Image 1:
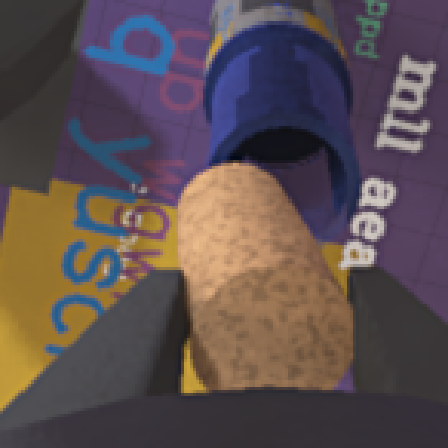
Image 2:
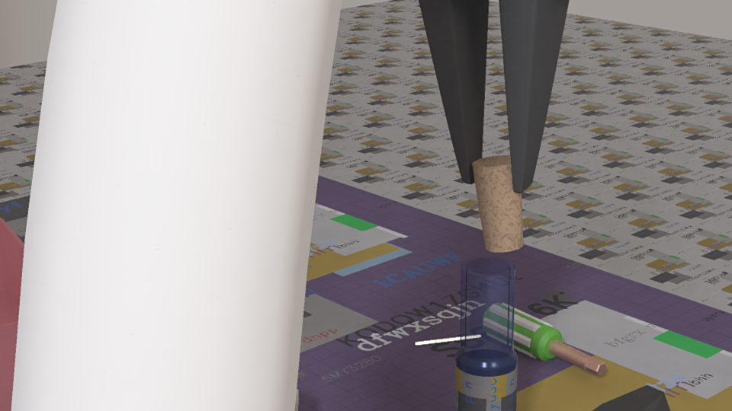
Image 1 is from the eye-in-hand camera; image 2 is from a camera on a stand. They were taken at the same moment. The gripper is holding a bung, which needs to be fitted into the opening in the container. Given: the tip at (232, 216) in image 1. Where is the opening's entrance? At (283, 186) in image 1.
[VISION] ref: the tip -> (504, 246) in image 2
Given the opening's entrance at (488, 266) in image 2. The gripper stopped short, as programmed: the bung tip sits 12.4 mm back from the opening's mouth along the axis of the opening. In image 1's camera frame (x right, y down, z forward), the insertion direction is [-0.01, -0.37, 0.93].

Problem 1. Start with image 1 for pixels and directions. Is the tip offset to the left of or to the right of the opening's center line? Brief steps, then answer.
Tip at (232, 216), opening at (283, 186)
Gap along the axis ≈ 12.4 mm
Pushed straight in, it lands at (233, 188)
Its miss has a component of 50.1 px left
Scale that way ≈ 5.65 px/mm
Offset = 50.1 / 5.65 = 8.9 mm
So: Left
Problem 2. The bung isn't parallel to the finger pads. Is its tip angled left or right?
Left
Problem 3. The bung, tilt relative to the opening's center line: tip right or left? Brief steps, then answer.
Tip at (232, 216)
30 mm back along its center line: (258, 295)
If it were straight, that would be at (230, 295)
The difference has a component of 28.5 px right
At about 6.84 px/mm, that's 28.5 / 6.84 = 4.2 mm
Its tail end leans asin(4.2 / 30) = 8° that way, so its tip points left
So: Left
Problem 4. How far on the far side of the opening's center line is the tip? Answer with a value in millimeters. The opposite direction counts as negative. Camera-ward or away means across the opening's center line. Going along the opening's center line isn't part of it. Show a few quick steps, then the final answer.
Image 1: tip at (232, 216), opening at (283, 186)
Image 2: tip at (504, 246), opening at (488, 266)
Let g be the gap along the axis, d the offset away from image 1's camera, and s the offset to the right in image 1
s ≈ -8.9 mm
In image 1 it looks 4.4 mm out along the axis: 0.37 g + 0.93 d + 0.05 s = 4.4
In image 2 it looks 10.1 mm out along the axis: 0.93 g + 0.33 d + 0.17 s = 10.1
Solving: g = 12.4 mm, d = 0.3 mm
So: +0.3
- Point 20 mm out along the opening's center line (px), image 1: (286, 231)
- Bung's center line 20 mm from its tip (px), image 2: (500, 208)
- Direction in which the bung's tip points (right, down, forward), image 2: [0.13, 0.96, 0.25]
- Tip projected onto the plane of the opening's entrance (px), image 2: (504, 269)
